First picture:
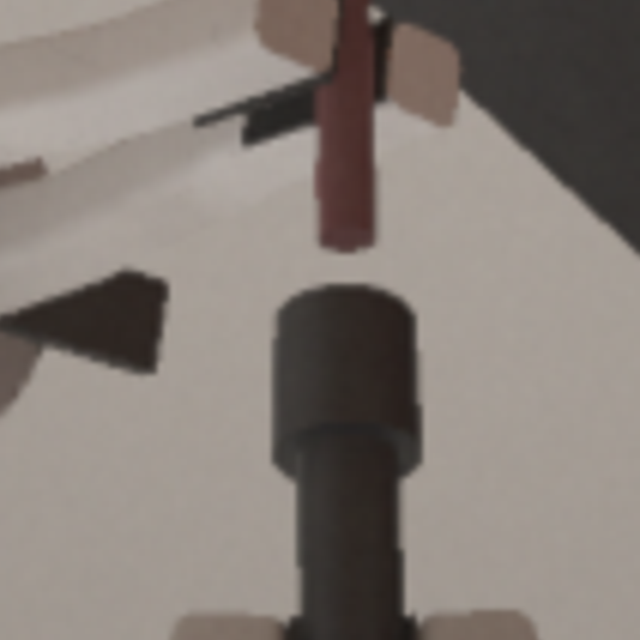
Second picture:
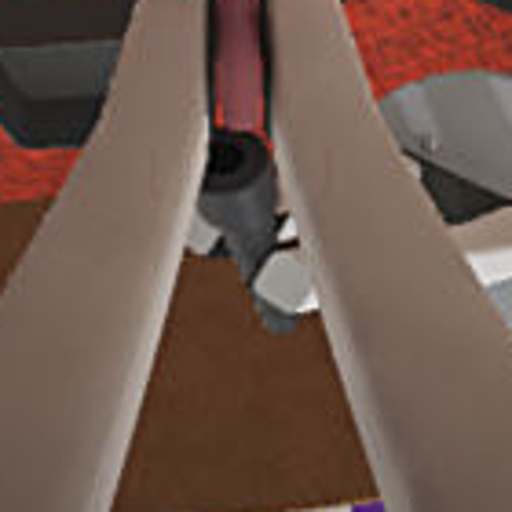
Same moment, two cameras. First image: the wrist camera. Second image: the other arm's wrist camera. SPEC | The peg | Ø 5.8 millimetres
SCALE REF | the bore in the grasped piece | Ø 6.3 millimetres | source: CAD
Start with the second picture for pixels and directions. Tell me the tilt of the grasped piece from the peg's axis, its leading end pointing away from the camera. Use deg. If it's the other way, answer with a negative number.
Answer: -8.4
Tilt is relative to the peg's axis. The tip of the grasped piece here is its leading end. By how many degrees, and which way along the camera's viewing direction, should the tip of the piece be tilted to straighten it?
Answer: 8.4° away from the camera
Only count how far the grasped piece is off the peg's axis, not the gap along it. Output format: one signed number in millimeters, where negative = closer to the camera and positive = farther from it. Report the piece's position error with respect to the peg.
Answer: -3.2
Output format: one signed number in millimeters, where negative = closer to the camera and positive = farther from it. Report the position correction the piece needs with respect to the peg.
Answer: 3.2
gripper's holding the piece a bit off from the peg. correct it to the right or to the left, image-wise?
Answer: to the right
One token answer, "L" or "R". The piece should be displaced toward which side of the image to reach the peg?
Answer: R
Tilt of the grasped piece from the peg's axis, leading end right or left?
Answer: Left
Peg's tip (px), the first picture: (346, 240)
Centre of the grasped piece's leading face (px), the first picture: (344, 320)
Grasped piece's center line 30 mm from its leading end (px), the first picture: (351, 608)
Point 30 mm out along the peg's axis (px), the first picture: (350, 545)
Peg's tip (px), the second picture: (240, 117)
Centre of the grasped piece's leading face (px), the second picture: (223, 158)
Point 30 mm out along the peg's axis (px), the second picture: (243, 220)
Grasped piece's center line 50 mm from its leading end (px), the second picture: (264, 271)
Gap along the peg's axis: 6.6 mm
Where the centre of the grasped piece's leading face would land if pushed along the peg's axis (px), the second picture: (222, 133)
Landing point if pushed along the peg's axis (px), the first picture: (344, 258)
